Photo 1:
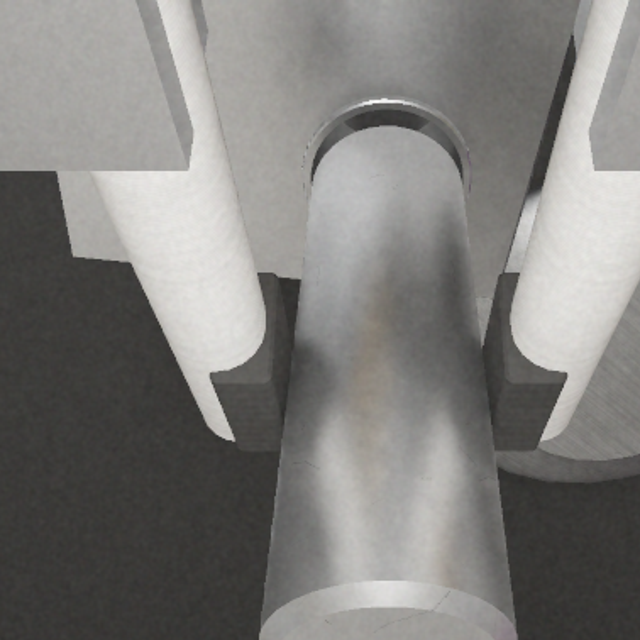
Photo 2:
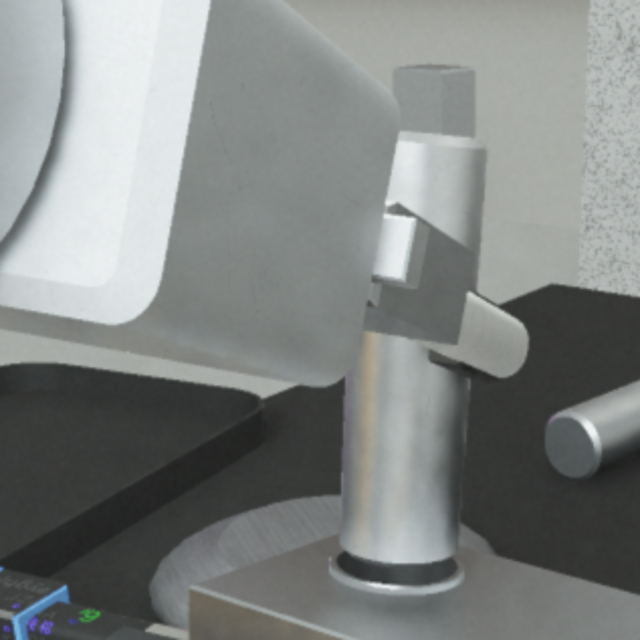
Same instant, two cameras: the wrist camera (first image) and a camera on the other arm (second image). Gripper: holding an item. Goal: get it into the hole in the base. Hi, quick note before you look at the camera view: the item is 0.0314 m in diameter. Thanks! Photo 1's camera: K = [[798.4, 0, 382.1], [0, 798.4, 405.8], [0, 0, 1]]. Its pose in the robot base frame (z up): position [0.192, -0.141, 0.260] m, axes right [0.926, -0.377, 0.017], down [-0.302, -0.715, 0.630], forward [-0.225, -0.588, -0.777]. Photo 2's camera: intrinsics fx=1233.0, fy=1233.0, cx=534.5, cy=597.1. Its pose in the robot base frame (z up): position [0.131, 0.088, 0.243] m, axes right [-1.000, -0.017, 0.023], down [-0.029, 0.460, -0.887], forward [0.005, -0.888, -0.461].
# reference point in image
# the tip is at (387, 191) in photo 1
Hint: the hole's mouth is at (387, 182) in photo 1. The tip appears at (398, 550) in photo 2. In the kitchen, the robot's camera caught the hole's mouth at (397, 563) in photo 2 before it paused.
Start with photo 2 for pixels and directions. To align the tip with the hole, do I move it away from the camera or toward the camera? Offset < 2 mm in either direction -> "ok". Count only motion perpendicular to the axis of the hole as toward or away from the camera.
ok
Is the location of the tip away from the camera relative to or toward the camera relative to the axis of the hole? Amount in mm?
Away, 0.1 mm
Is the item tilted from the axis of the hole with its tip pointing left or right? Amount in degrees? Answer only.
0°
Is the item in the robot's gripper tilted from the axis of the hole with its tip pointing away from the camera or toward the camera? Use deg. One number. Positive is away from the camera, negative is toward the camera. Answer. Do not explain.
0
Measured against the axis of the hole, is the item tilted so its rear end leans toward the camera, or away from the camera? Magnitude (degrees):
0°
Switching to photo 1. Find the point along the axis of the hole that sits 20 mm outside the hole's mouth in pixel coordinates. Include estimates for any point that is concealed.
(387, 236)
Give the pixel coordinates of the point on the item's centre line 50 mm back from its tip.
(387, 354)
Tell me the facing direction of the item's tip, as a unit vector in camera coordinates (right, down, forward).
[0.00, -0.73, 0.68]
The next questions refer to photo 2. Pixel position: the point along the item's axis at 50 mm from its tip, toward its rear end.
(409, 362)
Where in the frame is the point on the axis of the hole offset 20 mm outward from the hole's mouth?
(401, 491)
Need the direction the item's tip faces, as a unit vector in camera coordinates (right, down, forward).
[-0.09, 0.93, 0.35]
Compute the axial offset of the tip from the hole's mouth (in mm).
3.5 mm
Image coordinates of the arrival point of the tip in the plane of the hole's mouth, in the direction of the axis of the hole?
(397, 563)
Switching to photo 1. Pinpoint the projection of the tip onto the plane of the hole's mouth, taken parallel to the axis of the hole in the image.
(386, 182)
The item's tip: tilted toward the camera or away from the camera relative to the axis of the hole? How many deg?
0°
